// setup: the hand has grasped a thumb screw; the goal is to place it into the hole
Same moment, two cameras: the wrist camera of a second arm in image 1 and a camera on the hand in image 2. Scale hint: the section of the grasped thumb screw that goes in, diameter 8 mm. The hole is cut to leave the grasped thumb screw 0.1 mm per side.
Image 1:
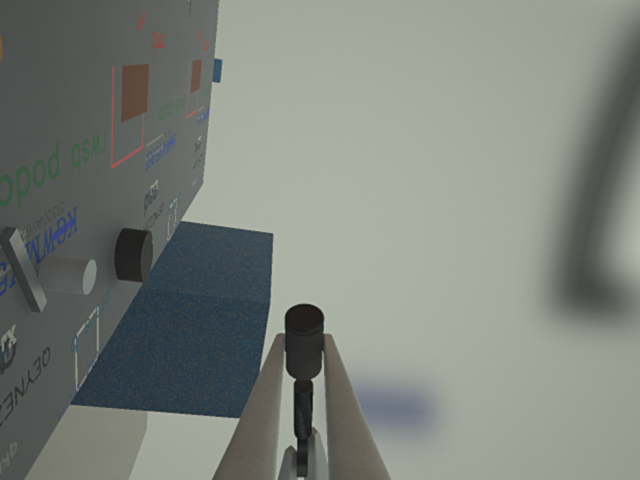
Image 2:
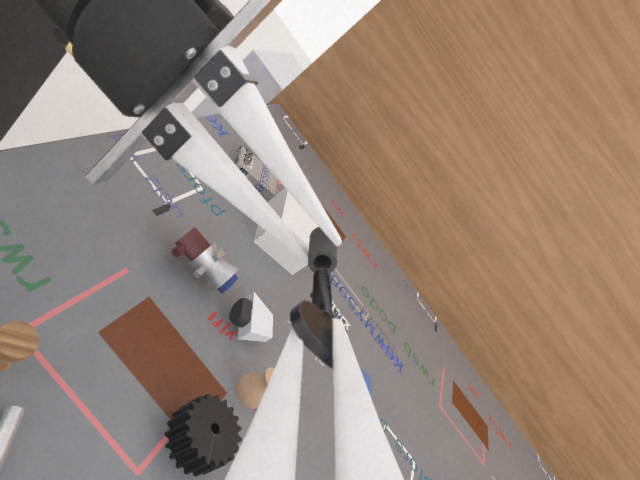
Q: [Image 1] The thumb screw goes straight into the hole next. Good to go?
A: Yes. It's lined up and straight, so push it straight in.
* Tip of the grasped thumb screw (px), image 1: (303, 384)
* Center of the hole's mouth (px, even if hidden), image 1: (303, 366)
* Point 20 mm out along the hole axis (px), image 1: (303, 398)
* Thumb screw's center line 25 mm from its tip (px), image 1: (302, 421)
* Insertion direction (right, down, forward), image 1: [0.03, -0.80, -0.60]
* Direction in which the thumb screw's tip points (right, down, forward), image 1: [0.03, -0.80, -0.60]
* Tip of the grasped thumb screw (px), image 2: (322, 275)
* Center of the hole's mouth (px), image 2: (322, 262)
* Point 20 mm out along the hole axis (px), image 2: (322, 285)
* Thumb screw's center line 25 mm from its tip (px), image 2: (321, 307)
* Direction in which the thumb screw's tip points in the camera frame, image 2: [0.01, -0.43, 0.90]
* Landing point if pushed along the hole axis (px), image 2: (322, 262)
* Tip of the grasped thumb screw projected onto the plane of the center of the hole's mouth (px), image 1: (303, 366)
